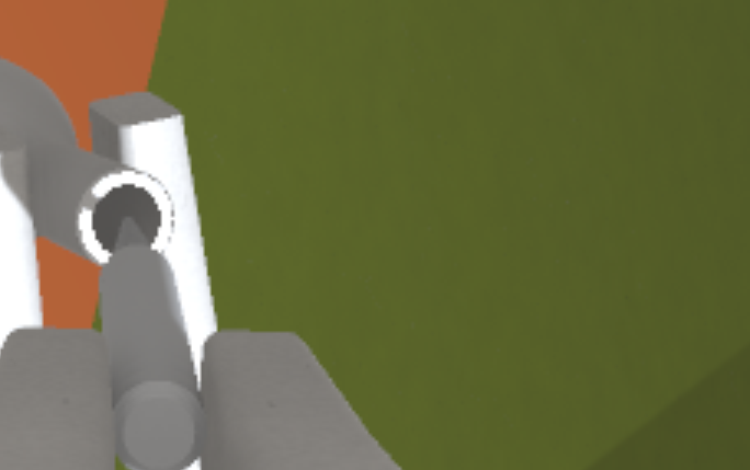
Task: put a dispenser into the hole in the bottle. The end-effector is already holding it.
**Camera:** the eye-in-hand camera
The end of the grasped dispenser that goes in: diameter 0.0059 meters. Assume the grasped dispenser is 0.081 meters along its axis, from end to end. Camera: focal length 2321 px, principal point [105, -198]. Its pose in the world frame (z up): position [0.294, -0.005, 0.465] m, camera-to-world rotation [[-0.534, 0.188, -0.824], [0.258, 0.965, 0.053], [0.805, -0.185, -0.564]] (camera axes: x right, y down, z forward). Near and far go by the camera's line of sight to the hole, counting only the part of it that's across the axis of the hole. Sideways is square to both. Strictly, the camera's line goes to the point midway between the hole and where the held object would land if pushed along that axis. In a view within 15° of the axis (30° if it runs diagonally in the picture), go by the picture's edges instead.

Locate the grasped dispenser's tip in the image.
[128, 222]
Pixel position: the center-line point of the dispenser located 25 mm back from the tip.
[135, 271]
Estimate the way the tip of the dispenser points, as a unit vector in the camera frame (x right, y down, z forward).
[-0.02, -0.01, 1.00]
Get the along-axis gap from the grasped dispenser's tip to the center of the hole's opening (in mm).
1 mm
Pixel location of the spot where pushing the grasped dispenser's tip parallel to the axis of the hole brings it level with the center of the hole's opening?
[126, 221]
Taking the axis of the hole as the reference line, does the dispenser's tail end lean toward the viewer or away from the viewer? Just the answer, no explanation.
toward
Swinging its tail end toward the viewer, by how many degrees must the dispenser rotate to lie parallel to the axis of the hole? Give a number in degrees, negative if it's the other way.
-15
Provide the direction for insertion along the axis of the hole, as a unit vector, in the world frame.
[-0.61, 0.00, -0.79]
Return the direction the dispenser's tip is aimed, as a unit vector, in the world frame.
[-0.82, 0.04, -0.58]
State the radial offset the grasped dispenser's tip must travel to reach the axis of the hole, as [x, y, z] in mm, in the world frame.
[-0.1, 0.0, 0.1]
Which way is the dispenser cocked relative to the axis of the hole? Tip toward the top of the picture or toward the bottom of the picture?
up
